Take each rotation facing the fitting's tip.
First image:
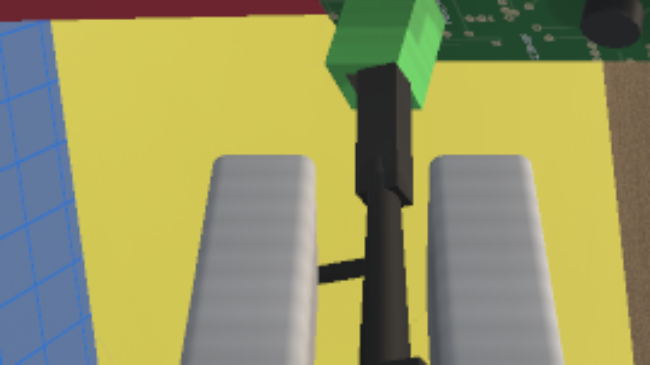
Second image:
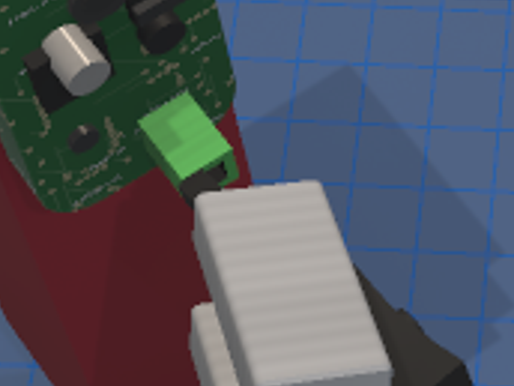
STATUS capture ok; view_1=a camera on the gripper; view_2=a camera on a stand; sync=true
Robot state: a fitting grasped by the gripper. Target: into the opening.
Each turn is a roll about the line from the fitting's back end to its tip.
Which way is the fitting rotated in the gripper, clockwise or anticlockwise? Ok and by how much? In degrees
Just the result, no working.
Clockwise, 22°
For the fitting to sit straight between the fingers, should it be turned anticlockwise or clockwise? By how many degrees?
Anticlockwise, 22°
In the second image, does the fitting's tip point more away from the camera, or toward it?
Away
